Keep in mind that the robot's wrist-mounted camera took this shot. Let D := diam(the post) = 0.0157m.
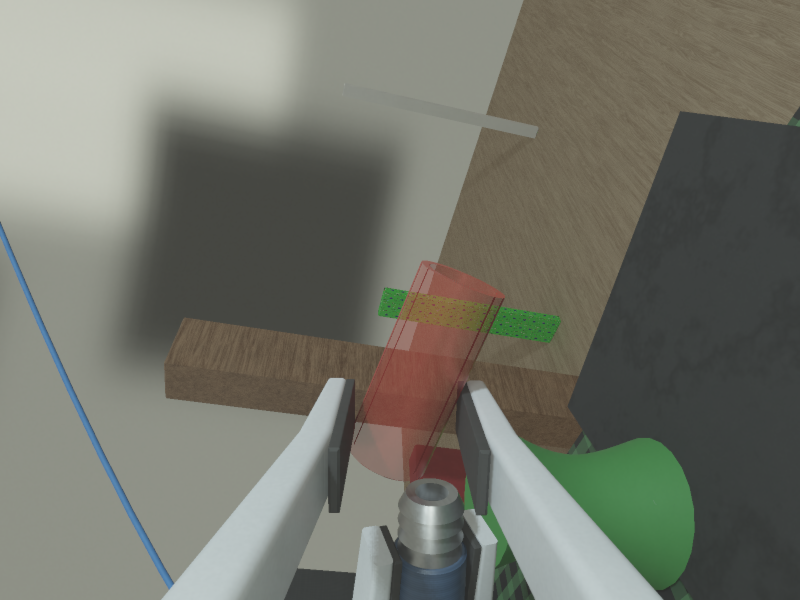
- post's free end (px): [431, 491]
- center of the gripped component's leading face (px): [385, 455]
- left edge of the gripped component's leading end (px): [346, 440]
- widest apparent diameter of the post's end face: 52 px
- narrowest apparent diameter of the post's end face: 28 px
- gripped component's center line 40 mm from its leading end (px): [452, 302]
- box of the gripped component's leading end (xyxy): [346, 430, 424, 482]
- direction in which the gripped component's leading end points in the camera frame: [-0.37, 0.90, 0.22]
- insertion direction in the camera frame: [-0.02, 0.98, 0.20]
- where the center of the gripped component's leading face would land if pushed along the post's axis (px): [385, 483]
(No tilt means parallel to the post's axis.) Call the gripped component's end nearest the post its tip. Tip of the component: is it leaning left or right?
Left.
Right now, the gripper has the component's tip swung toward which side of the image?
Left
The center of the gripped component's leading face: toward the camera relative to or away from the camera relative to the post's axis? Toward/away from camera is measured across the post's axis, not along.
away
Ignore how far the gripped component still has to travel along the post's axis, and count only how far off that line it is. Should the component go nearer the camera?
Yes
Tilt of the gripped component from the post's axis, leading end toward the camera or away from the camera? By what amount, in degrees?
away, 1°
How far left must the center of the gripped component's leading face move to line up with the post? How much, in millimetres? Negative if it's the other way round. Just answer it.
-11.1
